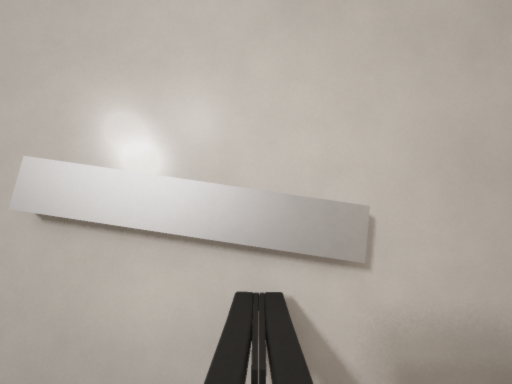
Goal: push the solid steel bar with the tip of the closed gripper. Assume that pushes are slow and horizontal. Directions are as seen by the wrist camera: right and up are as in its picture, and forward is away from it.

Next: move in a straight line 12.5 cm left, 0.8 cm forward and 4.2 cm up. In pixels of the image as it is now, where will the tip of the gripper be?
(2, 208)

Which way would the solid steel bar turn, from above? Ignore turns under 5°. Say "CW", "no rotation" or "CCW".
no rotation
